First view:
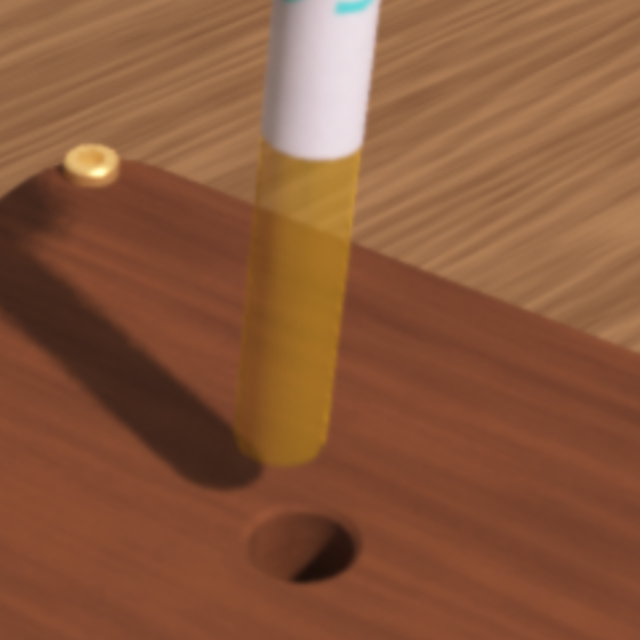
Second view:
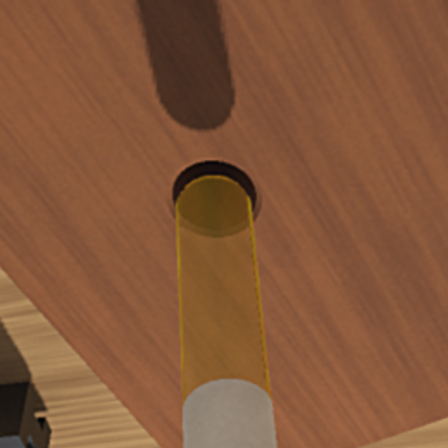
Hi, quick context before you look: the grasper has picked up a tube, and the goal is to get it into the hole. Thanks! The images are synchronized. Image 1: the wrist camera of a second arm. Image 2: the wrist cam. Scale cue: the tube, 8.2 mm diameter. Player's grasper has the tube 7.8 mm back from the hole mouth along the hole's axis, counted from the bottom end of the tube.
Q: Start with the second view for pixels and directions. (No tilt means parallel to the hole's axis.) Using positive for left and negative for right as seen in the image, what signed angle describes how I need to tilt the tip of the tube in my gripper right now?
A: -5°
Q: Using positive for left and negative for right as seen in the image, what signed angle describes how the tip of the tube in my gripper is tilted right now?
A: 5°
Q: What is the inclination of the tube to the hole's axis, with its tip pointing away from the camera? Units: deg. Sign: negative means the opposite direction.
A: 1
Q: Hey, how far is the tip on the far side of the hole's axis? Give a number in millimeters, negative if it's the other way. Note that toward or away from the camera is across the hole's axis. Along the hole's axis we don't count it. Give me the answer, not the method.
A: -5
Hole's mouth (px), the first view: (301,542)
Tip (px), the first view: (278,441)
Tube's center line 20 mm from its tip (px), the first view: (299,251)
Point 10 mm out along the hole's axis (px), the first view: (303,457)
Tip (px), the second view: (213,204)
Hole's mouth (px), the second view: (214,199)
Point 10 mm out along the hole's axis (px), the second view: (210,255)
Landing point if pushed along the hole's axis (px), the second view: (216,161)
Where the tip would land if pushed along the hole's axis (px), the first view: (277,507)
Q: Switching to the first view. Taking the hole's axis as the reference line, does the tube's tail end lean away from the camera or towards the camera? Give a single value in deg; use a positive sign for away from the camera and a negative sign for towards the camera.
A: 3
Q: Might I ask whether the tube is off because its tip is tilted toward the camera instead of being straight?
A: Yes
